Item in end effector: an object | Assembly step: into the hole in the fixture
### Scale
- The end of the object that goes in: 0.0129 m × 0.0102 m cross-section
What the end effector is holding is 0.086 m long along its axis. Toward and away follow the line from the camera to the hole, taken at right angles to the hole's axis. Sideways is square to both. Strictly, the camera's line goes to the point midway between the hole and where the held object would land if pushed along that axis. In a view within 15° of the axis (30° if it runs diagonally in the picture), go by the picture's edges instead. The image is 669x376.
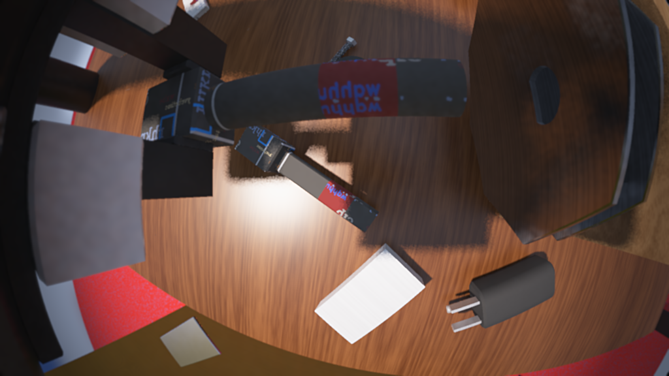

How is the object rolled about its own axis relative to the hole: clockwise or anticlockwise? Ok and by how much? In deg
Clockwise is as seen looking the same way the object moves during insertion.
0°

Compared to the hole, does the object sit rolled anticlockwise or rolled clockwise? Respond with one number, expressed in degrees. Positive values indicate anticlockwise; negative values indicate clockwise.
0

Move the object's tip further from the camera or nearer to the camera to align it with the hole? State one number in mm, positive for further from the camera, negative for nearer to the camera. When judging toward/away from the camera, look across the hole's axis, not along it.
0.4
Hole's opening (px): (542, 95)
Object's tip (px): (457, 88)
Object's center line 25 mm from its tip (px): (345, 89)

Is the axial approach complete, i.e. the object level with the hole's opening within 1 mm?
No
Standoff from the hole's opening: 24.1 mm
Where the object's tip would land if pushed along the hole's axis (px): (543, 98)
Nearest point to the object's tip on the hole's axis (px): (456, 85)
